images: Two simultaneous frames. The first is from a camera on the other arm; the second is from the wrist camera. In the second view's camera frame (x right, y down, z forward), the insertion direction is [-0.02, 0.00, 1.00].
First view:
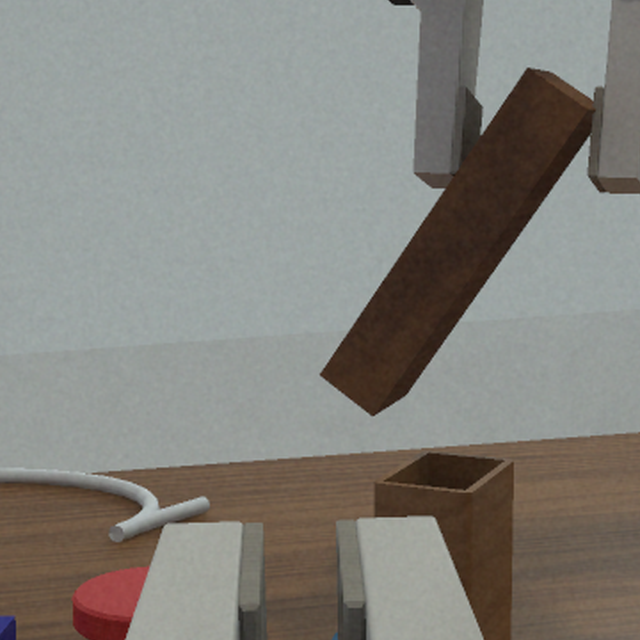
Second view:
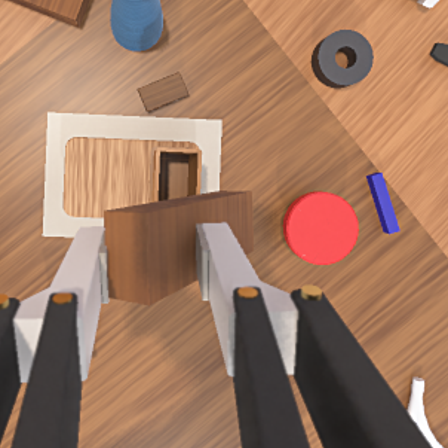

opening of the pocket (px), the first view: (446,470)
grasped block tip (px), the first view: (363,386)
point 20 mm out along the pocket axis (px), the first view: (446,384)
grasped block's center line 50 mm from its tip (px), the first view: (478,220)
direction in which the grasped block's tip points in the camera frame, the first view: [-0.52, 0.79, 0.31]
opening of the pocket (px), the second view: (177,182)
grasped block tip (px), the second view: (236,220)
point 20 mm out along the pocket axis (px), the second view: (181,184)
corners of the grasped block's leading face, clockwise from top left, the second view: (219,190), (252,191), (254,250), (221,247)
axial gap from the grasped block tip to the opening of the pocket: 14.9 mm
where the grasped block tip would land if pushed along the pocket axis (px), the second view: (230,216)
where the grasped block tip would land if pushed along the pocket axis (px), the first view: (363,445)
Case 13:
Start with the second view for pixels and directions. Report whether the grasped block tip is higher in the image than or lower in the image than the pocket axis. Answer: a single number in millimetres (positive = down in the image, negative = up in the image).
17.0
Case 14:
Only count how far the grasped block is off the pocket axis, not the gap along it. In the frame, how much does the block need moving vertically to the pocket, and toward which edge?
17.0 mm, toward the top edge
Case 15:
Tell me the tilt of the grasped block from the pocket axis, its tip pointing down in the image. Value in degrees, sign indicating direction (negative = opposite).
-1
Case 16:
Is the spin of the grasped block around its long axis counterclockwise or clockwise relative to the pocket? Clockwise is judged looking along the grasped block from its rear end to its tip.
counterclockwise
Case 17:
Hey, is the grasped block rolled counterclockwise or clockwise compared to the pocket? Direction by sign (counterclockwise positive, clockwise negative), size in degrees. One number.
4
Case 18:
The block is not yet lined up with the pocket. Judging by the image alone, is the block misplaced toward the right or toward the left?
Toward the right
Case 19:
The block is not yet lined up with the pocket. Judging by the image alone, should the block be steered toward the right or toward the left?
Toward the left
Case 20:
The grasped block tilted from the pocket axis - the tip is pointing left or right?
right
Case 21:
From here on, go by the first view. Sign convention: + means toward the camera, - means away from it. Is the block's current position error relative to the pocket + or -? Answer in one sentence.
The error is -.
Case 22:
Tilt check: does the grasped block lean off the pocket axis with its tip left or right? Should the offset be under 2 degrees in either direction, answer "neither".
left
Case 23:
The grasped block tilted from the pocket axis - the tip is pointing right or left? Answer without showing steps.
left
